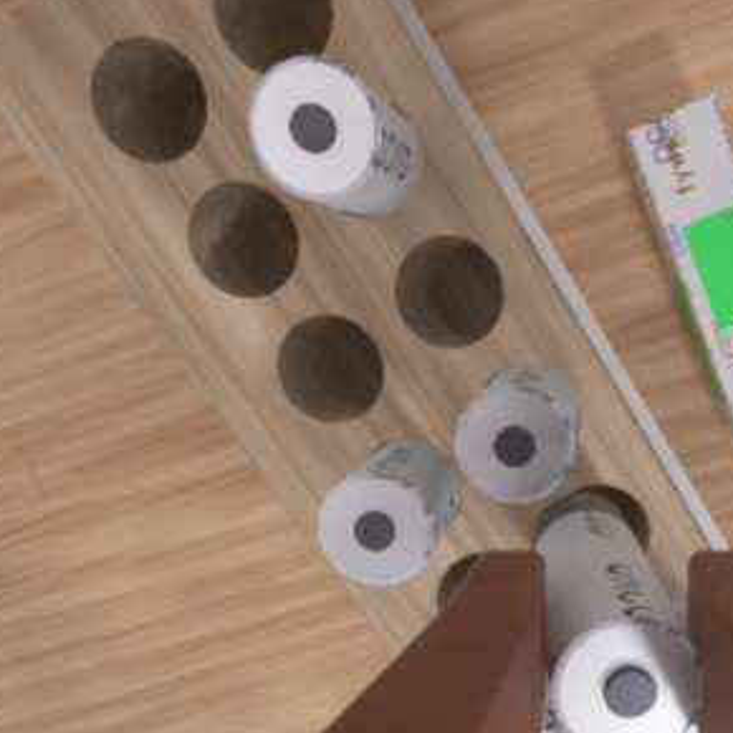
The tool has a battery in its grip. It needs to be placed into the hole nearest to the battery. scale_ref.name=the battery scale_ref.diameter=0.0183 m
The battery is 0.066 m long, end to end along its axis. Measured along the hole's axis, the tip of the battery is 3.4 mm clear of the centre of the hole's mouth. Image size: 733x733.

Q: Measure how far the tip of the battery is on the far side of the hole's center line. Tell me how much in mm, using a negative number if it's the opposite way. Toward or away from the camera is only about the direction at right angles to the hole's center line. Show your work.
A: Tip at [579, 540], hole at [599, 533]
Gap along the axis ≈ 3.4 mm
Pushed straight in, it lands at [579, 535]
Its miss has a component of 1.5 px farther from the camera
Scale that way ≈ 5.1 px/mm
Offset = 1.5 / 5.1 = 0.3 mm
So: 0.3
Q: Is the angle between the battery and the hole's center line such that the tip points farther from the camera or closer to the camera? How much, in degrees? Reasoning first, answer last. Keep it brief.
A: If it were straight, the battery would be seen about 16° from end-on
It's seen about 16° from end-on
Its back end leans 16 - 16 = 0°
So: 0 deg
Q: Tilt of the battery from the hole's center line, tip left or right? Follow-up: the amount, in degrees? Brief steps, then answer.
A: Tip at [579, 540]
50 mm back along its center line: [613, 642]
If it were straight, that would be at [575, 644]
The difference has a component of 37.7 px right
At about 7.57 px/mm, that's 37.7 / 7.57 = 5.0 mm
Its back end leans asin(5.0 / 50) = 6° that way, so its tip points left
So: 6 deg left
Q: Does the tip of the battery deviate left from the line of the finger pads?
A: yes
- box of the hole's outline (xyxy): [549, 484, 650, 581]
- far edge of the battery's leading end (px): [579, 586]
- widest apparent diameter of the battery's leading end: 98 px
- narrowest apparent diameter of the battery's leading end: 94 px
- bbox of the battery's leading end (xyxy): [530, 492, 628, 586]
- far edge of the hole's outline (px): [599, 582]
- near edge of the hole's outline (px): [599, 483]
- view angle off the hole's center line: 16 deg
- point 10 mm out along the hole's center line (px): [600, 548]
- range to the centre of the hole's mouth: 16.9 cm
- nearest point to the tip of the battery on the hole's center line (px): [599, 538]
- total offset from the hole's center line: 3.8 mm
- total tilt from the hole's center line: 6 deg
